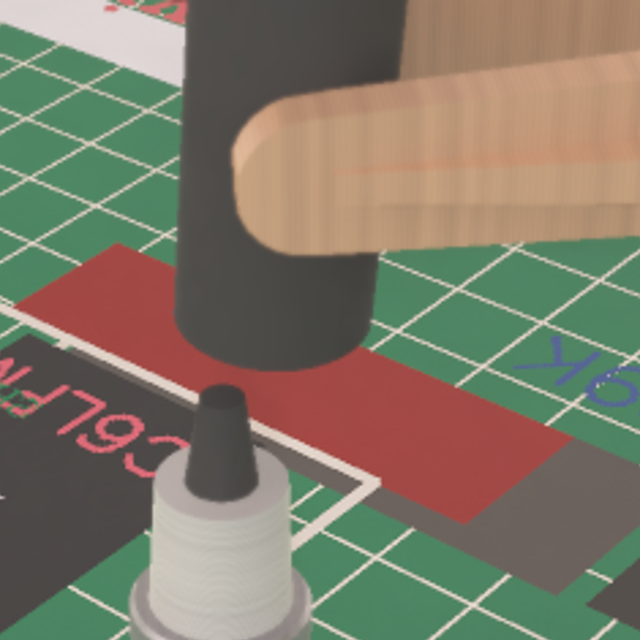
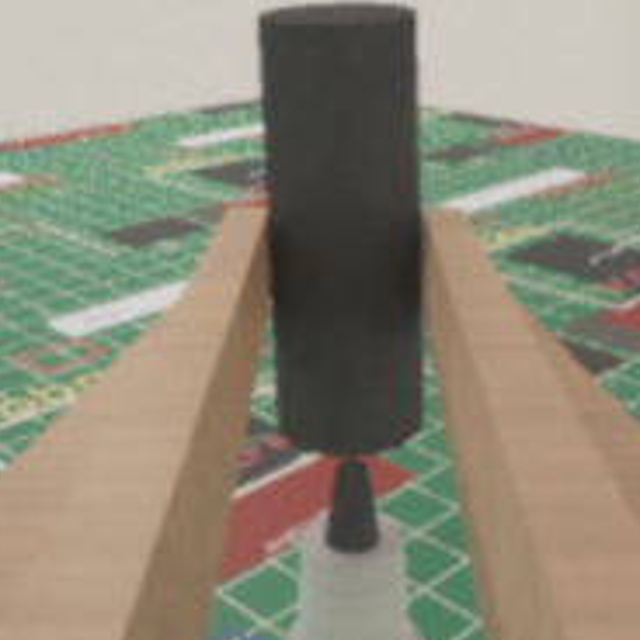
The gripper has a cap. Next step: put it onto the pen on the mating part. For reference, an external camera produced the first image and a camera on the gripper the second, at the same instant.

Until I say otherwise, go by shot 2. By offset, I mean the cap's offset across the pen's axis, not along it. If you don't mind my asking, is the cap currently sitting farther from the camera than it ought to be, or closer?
closer
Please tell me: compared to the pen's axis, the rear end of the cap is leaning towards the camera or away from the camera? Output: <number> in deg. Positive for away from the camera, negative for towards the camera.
-2
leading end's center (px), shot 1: (272, 317)
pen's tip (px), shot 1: (222, 396)
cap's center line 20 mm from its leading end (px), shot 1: (286, 133)
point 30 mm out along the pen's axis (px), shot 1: (224, 124)
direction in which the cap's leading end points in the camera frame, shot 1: [0.03, 0.74, 0.67]
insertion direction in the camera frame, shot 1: [0.07, 0.76, 0.65]
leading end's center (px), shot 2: (350, 420)
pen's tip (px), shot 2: (351, 467)
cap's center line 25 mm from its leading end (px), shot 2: (344, 236)
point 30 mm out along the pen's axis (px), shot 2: (350, 253)
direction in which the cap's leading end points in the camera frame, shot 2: [0.03, 0.98, 0.20]
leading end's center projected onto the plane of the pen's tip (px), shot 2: (351, 485)
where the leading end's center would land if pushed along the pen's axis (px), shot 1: (269, 394)
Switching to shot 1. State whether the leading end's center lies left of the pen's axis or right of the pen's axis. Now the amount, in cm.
0.47 cm right
